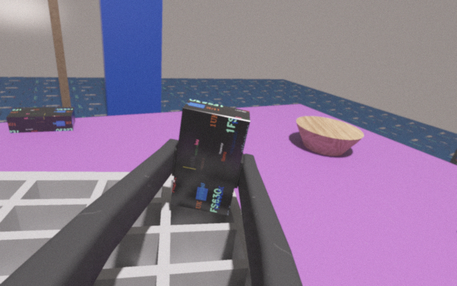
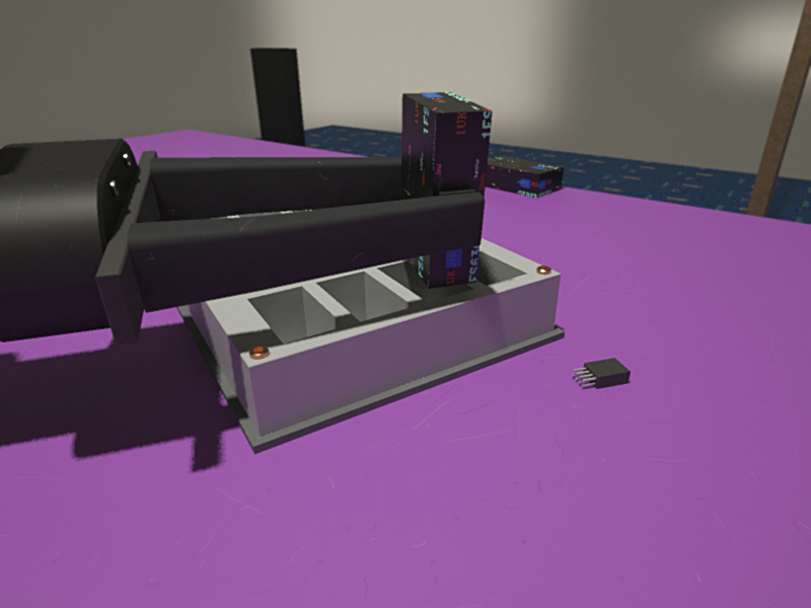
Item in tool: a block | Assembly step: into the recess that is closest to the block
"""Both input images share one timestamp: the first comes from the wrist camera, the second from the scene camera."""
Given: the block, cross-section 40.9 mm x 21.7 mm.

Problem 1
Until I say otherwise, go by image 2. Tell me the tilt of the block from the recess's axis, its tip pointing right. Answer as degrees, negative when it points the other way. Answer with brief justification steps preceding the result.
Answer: Tip at (435, 265)
50 mm back along its center line: (441, 154)
If it were straight, that would be at (437, 152)
The difference has a component of 3.9 px right
At about 2.44 px/mm, that's 3.9 / 2.44 = 1.6 mm
Its top leans asin(1.6 / 50) = 2° that way, so its tip points left
Answer: -2
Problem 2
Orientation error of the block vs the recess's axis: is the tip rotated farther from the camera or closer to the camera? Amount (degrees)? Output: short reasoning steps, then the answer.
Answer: If it were straight, the block would be seen about 68° from end-on
It's seen about 64° from end-on
Its top leans 68 - 64 = 4° closer to the camera, so its tip points farther from the camera
Answer: 4° farther
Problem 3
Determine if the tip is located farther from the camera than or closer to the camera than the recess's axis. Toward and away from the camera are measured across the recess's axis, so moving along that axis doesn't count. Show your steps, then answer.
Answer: Image 2: tip at (435, 265), recess at (423, 278)
Image 1: tip at (201, 201), recess at (201, 212)
Let g be the gap along the axis, d the offset away from image 2's camera, and s the offset to the right in image 2
s ≈ 5.7 mm
In image 2 it looks 5.8 mm out along the axis: 0.92 g + 0.4 d - 0.01 s = 5.8
In image 1 it looks -0.8 mm across the axis (right is positive): -0.9 d + 0.43 s = -0.8
Solving: g = 4.8 mm, d = 3.6 mm
Answer: farther
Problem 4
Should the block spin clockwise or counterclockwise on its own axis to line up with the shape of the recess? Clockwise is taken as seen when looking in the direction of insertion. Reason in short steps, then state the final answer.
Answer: Across its tip, its midline runs from (413, 268) to (458, 262)
Matched to the recess, that would run from (415, 270) to (455, 260)
So it's rolled about 14° clockwise
Answer: counterclockwise
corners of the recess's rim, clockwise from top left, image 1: (170, 202), (228, 201), (234, 222), (170, 225)
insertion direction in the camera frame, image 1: [-0.12, 0.91, 0.40]
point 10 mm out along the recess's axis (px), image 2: (423, 257)
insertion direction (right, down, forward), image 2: [0.01, 0.89, 0.45]
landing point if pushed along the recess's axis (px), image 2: (435, 275)
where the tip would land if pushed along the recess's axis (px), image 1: (201, 206)
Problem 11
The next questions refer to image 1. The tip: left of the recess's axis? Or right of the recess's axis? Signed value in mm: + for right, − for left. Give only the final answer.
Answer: -0.8
